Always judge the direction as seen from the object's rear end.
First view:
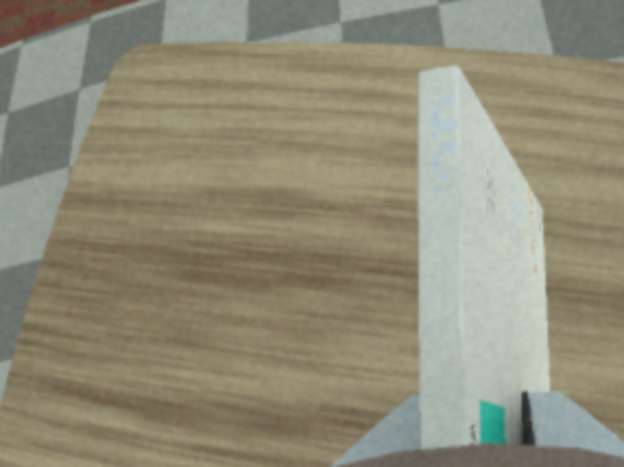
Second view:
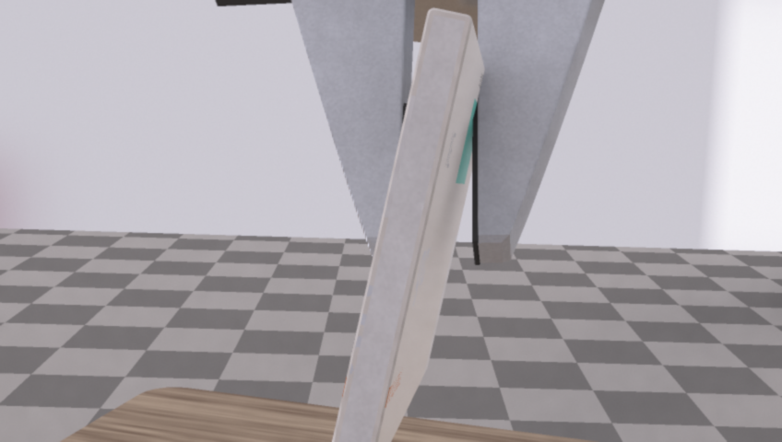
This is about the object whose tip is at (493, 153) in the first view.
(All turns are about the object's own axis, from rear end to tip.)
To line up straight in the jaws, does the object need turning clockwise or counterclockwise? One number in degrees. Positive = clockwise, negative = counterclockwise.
+14
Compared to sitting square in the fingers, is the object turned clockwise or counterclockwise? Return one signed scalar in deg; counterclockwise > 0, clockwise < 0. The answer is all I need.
+14
